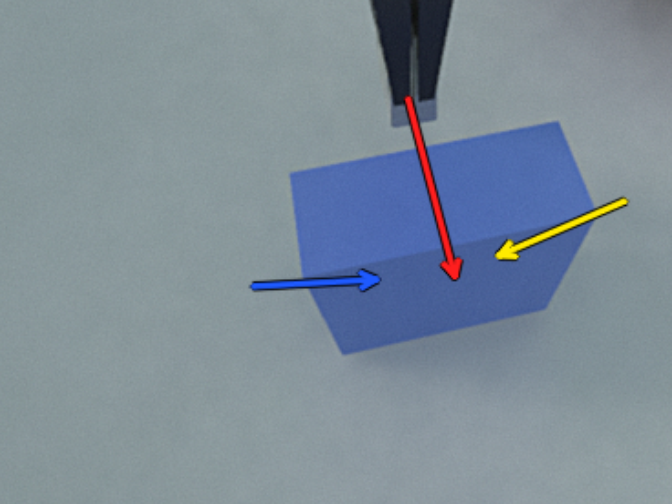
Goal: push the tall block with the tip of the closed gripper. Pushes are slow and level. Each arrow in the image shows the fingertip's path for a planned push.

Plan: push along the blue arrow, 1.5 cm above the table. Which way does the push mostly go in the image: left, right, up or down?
right

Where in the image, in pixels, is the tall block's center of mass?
(437, 252)

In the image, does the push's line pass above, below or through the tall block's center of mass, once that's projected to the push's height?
Through it

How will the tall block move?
It slides along with almost no turn.
